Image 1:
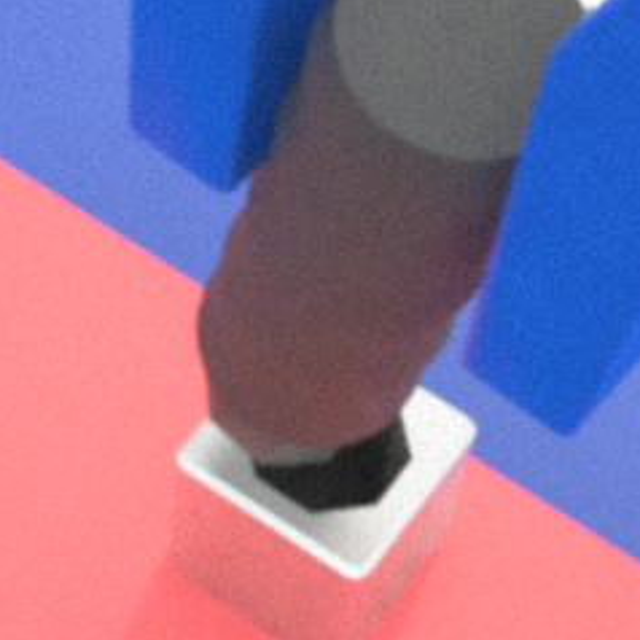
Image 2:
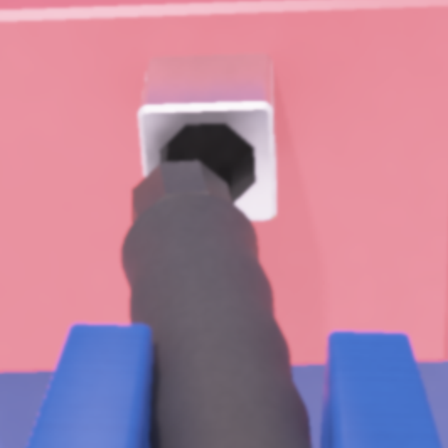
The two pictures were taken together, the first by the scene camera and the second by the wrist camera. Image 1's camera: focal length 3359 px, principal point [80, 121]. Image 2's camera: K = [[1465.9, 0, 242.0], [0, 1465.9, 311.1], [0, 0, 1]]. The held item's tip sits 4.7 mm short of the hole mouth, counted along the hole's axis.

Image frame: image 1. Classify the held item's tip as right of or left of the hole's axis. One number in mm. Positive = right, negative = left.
-3
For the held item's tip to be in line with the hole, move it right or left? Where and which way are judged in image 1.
right
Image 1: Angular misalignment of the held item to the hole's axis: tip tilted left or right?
left
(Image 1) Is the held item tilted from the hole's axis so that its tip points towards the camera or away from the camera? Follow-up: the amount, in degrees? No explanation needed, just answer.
away, 9 deg
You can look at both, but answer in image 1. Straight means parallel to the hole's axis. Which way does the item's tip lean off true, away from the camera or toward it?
Away
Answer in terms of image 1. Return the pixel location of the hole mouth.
[328, 439]
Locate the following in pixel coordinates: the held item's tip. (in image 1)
[283, 389]
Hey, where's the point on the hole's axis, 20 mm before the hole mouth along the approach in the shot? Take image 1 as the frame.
[366, 256]
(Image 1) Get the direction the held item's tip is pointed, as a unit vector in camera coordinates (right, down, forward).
[-0.12, 0.41, 0.90]
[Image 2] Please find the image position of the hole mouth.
[208, 166]
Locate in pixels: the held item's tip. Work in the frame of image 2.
[178, 200]
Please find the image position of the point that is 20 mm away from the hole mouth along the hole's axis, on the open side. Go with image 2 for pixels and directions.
[199, 267]
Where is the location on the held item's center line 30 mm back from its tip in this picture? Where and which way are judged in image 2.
[221, 399]
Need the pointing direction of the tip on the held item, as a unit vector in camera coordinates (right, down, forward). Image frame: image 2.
[-0.15, -0.61, 0.78]
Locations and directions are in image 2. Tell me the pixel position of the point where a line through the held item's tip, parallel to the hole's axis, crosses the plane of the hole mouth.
[181, 178]
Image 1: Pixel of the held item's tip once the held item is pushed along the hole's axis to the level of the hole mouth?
[276, 429]
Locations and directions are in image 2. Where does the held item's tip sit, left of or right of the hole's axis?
left
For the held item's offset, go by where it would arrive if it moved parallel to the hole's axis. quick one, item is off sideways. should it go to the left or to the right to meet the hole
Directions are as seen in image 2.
to the right
